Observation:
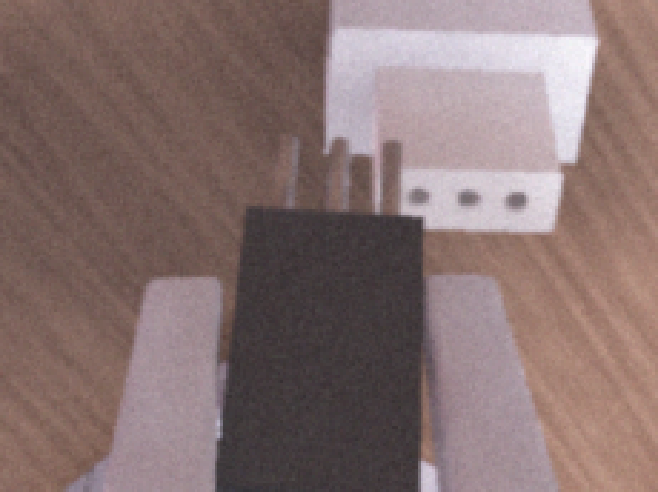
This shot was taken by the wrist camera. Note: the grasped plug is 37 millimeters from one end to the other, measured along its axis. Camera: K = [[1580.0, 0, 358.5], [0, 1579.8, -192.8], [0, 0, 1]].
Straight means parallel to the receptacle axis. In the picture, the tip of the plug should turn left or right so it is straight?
left
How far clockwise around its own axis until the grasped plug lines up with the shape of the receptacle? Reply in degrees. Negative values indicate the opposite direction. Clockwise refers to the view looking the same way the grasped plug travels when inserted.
1.2
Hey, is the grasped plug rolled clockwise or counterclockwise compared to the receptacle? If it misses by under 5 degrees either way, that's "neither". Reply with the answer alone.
neither
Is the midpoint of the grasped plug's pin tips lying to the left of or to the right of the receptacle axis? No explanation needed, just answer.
left
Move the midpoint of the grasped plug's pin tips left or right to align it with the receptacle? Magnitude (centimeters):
1.24 cm right
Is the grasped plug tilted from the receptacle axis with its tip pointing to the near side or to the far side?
near side
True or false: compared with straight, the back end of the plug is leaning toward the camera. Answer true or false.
false
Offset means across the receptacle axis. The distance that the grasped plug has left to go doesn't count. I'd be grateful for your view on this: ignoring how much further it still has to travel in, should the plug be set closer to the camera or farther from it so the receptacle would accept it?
farther
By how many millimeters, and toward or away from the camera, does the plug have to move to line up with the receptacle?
10.7 mm away from the camera.
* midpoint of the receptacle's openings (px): [467, 200]
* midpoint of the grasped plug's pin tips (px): [340, 143]
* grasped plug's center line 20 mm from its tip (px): [328, 323]
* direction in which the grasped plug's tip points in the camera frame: [0.04, -0.62, 0.79]
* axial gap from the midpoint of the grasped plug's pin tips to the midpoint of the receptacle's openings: 0.22 cm
